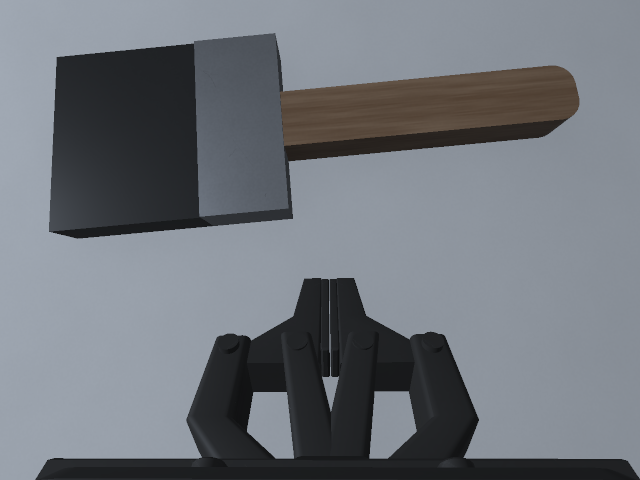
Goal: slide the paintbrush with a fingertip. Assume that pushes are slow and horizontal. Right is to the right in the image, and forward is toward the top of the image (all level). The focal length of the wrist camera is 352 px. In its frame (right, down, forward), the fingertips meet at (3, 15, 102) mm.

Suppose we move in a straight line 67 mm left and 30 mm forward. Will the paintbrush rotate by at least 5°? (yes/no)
yes

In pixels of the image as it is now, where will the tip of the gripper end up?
(114, 192)

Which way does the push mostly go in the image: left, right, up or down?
left

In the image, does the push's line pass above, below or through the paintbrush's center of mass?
Below it

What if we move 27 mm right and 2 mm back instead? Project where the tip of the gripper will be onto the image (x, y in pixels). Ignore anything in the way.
(423, 299)

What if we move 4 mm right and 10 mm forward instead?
(343, 258)

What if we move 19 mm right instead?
(396, 291)

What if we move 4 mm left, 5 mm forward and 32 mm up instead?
(310, 261)

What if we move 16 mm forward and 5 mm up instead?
(329, 234)
